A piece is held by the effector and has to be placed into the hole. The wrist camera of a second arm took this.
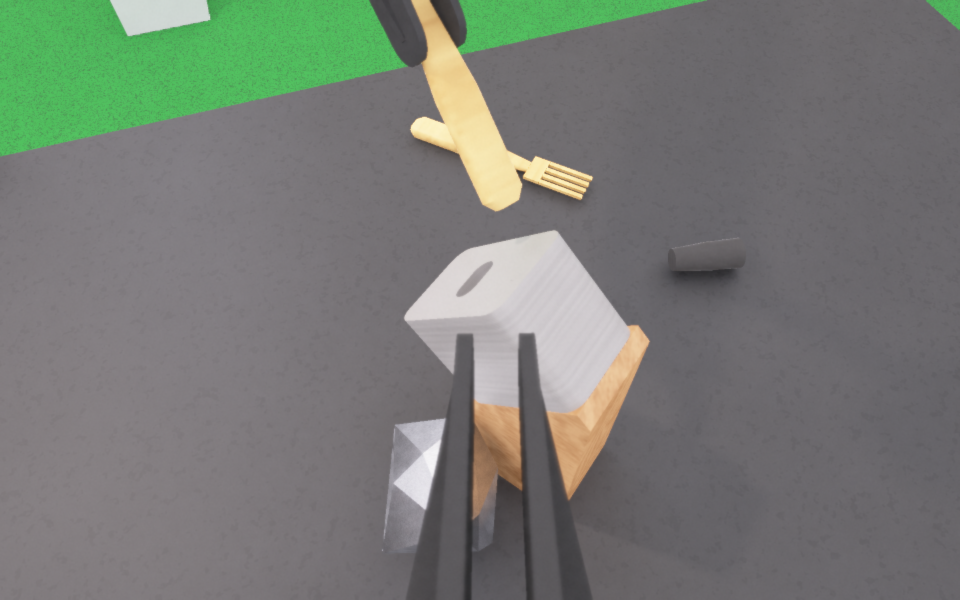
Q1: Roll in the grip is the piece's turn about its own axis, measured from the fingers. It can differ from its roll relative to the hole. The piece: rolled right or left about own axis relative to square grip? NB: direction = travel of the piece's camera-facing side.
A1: Right
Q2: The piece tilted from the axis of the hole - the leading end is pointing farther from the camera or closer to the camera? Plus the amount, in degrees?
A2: Closer, 8°
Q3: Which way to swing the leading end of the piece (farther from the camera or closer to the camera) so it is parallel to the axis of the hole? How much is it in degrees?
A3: Farther, 8°
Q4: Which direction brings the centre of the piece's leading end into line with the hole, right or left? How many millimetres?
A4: Left, 24.8 mm
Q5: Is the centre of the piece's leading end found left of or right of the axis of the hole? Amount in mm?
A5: Right, 24.8 mm
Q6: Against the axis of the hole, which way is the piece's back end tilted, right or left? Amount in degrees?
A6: Right, 13°
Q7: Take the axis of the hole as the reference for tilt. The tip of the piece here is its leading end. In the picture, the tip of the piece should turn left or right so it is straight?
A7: right
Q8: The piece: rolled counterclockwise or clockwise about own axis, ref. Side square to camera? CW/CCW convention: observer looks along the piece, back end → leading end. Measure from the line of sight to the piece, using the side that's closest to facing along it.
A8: Counterclockwise
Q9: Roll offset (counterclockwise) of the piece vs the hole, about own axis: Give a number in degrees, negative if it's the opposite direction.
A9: -4
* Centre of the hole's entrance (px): [474, 278]
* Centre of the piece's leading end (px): [507, 205]
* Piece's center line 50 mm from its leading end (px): [444, 66]
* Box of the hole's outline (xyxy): [456, 261, 493, 297]
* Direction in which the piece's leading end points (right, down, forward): [0.42, 0.88, 0.22]
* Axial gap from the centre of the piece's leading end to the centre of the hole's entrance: 14.3 mm
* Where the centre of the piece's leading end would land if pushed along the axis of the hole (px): [531, 236]
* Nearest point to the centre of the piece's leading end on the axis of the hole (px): [450, 248]
